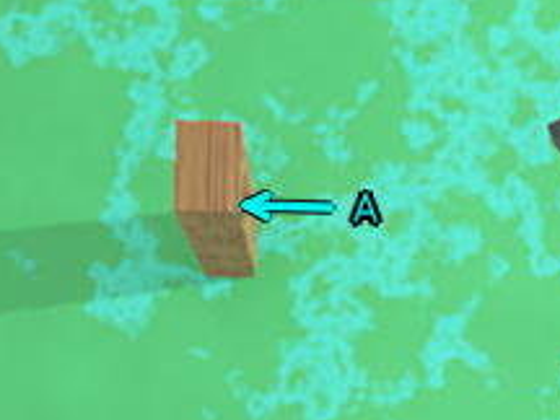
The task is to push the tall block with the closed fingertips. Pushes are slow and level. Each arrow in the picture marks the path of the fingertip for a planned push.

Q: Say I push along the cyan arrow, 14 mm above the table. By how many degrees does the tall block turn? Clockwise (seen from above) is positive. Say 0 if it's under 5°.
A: -21
